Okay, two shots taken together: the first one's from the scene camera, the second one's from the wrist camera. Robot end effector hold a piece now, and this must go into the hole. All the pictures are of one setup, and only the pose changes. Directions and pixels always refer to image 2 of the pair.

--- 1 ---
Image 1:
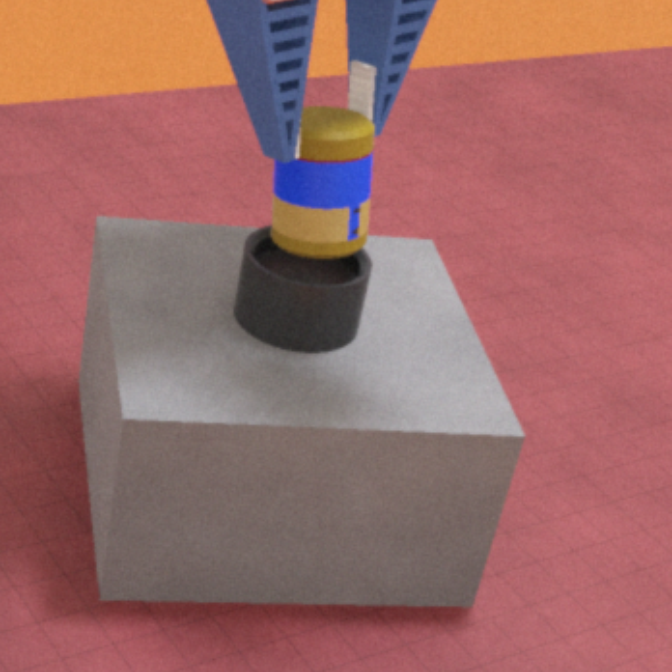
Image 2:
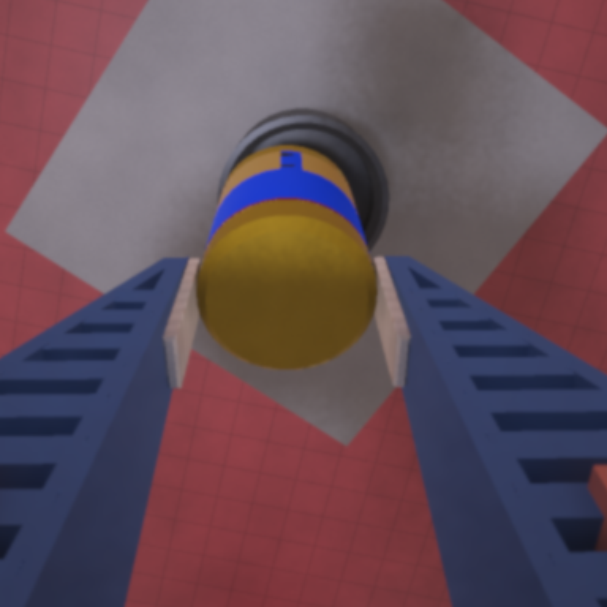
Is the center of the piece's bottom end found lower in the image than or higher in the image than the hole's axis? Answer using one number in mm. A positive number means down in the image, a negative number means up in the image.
0

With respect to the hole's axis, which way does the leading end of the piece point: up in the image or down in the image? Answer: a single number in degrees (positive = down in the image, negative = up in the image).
-10
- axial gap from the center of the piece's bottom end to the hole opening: 4 mm

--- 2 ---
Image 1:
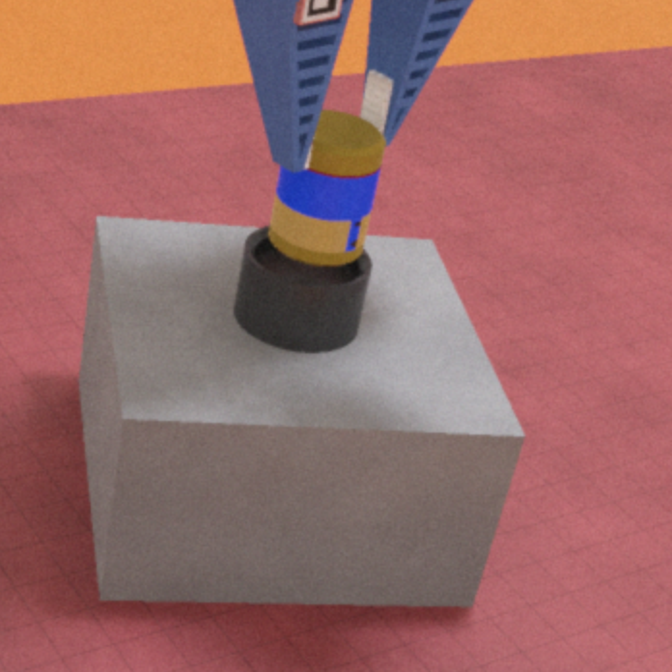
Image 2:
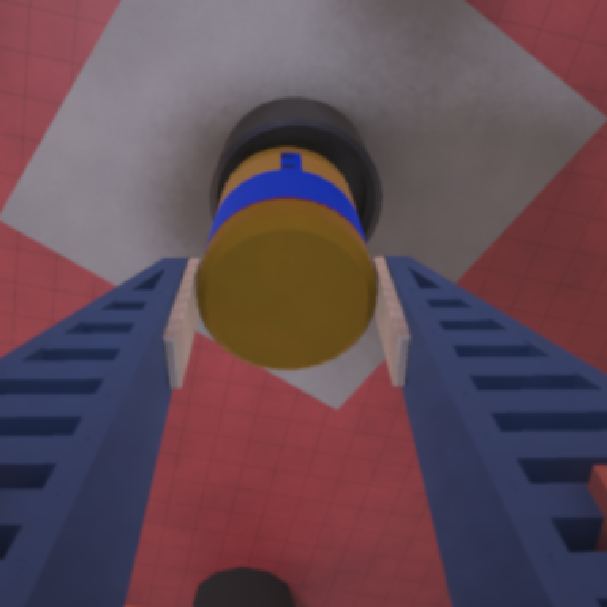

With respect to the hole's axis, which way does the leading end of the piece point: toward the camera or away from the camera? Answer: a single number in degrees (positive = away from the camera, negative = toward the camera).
0
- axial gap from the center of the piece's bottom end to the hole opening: 3 mm

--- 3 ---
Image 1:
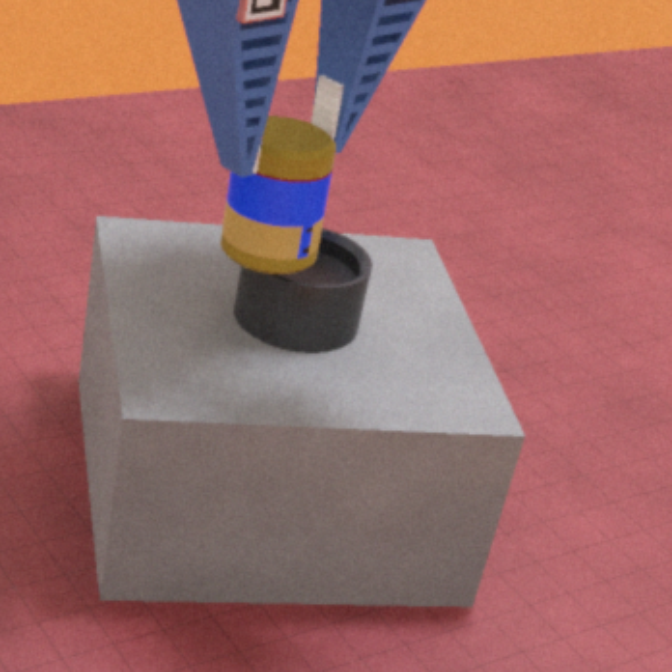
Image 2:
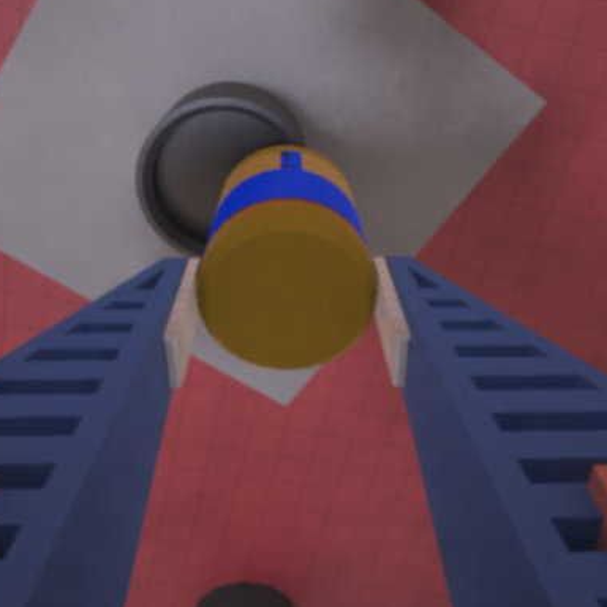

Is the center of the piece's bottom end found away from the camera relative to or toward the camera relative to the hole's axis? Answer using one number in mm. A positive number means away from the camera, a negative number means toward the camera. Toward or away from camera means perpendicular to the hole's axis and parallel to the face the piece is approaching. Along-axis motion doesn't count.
3

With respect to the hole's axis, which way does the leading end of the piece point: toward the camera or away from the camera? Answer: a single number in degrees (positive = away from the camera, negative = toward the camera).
-2
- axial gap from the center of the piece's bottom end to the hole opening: 2 mm

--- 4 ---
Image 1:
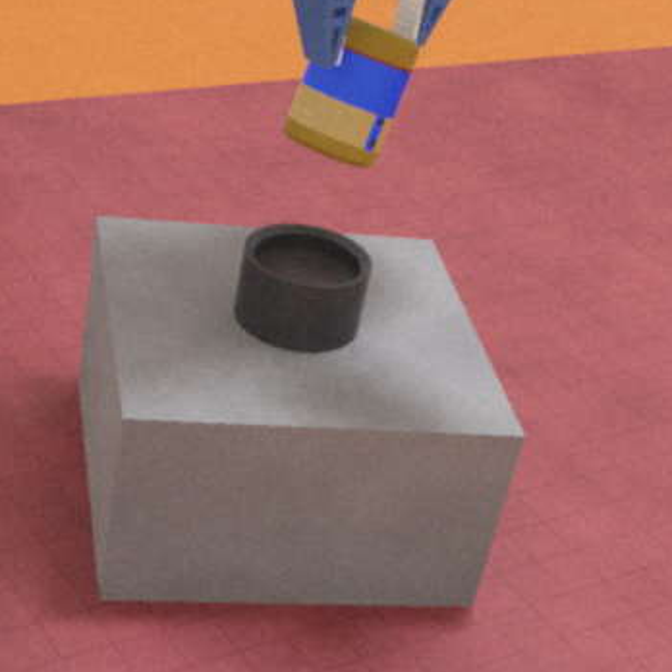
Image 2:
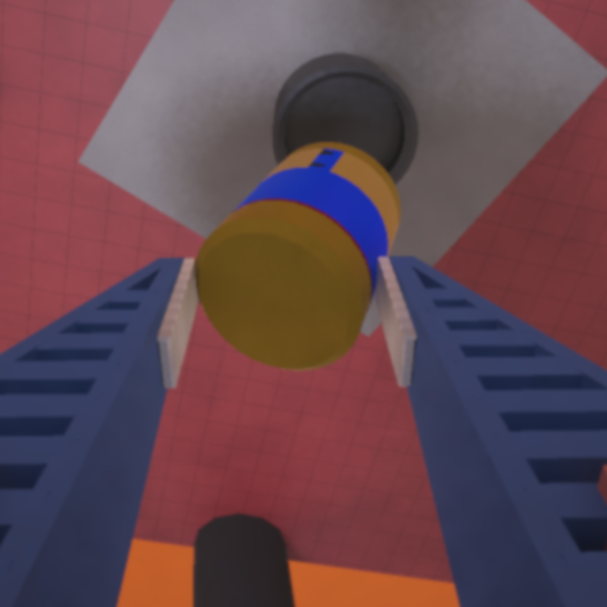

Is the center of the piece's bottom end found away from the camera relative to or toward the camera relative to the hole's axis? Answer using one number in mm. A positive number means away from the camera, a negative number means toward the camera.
4
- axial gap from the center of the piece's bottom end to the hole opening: 35 mm
